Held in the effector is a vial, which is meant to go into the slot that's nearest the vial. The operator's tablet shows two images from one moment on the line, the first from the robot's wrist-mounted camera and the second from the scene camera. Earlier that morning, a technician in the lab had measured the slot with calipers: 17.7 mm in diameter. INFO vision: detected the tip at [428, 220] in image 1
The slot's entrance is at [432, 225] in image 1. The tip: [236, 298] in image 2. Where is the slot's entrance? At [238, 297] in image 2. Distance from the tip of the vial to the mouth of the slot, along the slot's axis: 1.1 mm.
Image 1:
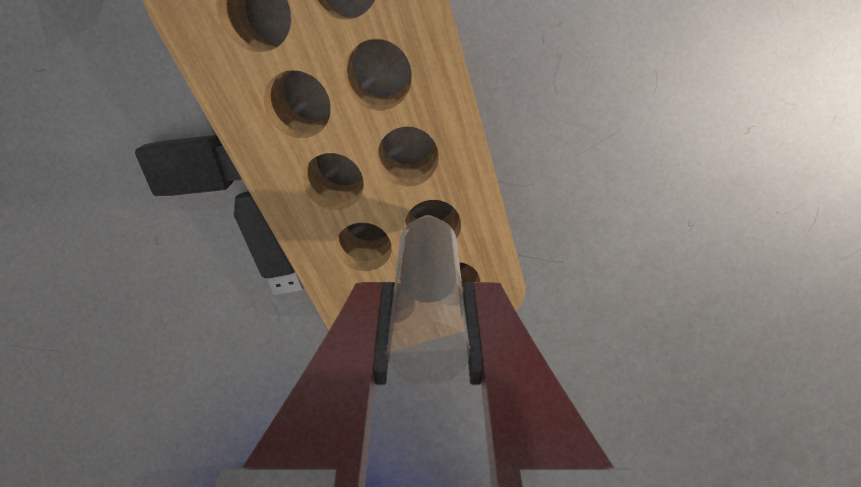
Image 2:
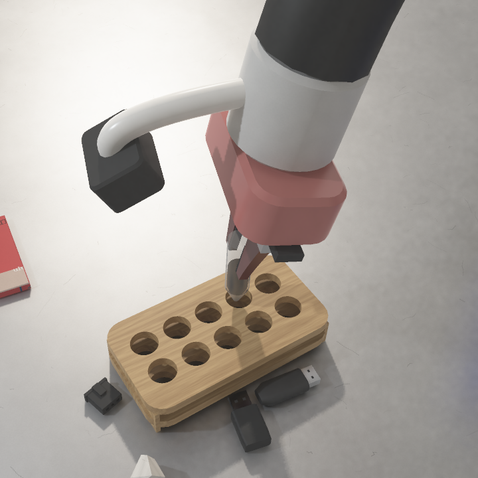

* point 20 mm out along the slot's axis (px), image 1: [436, 258]
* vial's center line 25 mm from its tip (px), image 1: [428, 262]
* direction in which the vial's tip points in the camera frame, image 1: [0.00, -0.48, 0.88]
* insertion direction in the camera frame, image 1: [-0.04, -0.48, 0.88]
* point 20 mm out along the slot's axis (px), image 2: [240, 277]
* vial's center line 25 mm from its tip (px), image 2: [237, 275]
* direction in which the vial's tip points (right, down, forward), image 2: [-0.05, 0.66, 0.75]
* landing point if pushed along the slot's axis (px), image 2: [235, 299]
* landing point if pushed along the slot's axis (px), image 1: [428, 219]
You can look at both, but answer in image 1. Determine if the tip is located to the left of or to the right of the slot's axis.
left
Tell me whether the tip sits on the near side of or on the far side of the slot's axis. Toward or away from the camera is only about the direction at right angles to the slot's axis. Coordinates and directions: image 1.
near side
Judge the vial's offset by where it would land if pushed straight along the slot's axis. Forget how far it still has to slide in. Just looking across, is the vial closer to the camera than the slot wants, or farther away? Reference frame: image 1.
closer
